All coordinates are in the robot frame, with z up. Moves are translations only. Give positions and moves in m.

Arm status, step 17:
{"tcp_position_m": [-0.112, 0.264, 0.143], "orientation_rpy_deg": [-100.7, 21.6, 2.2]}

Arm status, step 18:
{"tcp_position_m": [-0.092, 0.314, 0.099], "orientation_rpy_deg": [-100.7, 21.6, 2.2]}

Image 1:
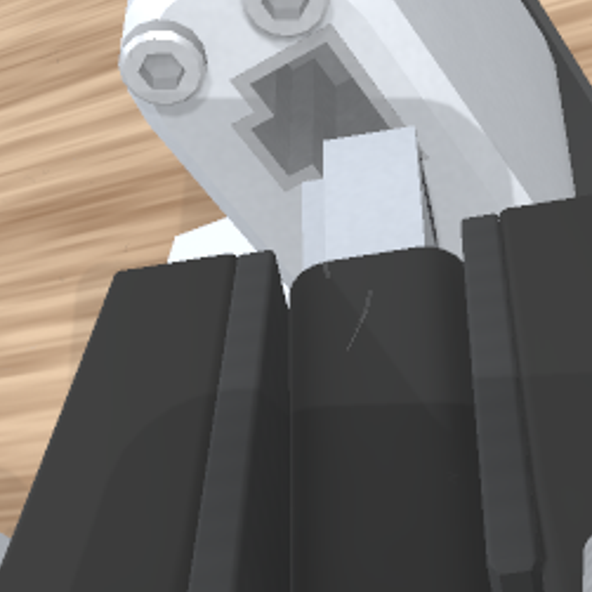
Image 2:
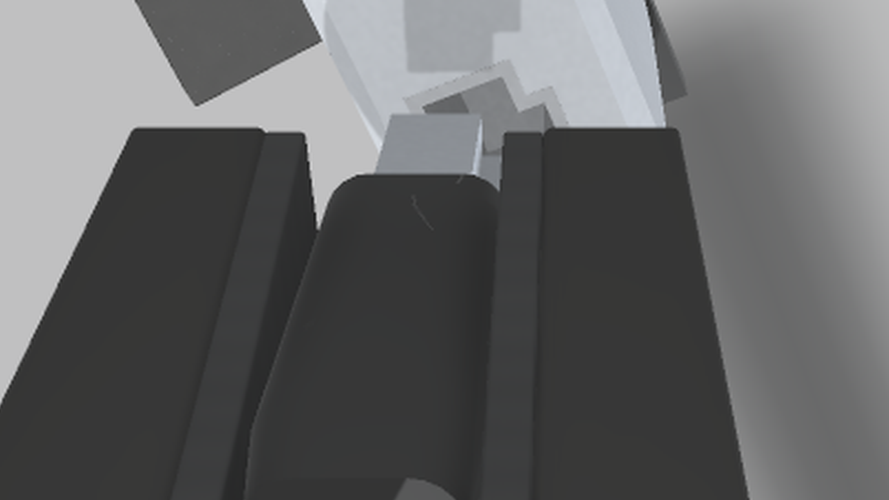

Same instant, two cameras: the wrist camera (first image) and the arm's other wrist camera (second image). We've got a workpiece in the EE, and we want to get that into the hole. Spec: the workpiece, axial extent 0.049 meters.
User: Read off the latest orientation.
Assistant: [-100.7, 21.6, 2.2]
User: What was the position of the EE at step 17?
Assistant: [-0.112, 0.264, 0.143]
